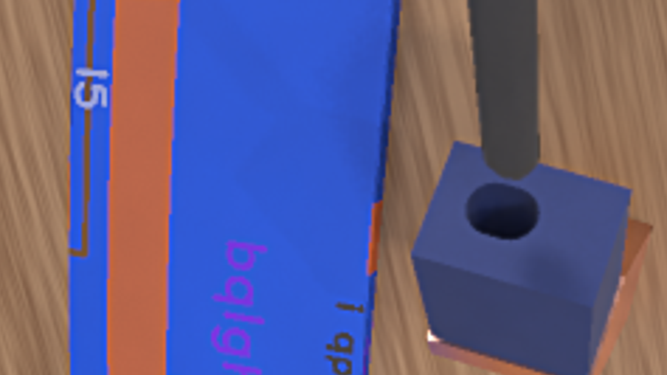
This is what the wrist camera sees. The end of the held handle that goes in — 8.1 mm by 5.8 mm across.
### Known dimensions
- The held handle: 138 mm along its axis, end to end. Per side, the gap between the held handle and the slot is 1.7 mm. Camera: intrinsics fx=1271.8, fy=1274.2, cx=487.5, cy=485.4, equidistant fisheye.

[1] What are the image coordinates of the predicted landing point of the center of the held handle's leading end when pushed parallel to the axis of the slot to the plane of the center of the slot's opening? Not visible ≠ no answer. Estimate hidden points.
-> (514, 214)
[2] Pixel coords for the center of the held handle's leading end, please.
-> (511, 168)
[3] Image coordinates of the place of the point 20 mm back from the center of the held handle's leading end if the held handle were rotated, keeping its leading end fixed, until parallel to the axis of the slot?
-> (507, 97)
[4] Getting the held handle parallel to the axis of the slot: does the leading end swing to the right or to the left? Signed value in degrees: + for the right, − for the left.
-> +0.3
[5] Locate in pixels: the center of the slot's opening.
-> (502, 211)
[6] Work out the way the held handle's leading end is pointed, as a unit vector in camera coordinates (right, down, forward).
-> [0.04, 0.24, 0.97]
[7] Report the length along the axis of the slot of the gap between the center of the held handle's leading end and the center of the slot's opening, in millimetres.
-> 15.1
